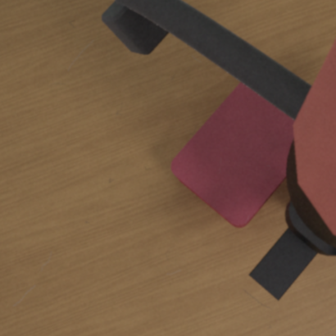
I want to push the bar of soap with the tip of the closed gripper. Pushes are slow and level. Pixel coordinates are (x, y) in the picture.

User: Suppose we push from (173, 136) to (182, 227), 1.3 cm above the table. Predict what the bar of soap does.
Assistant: It slides, and turns counterclockwise by about 30° (seen from above).
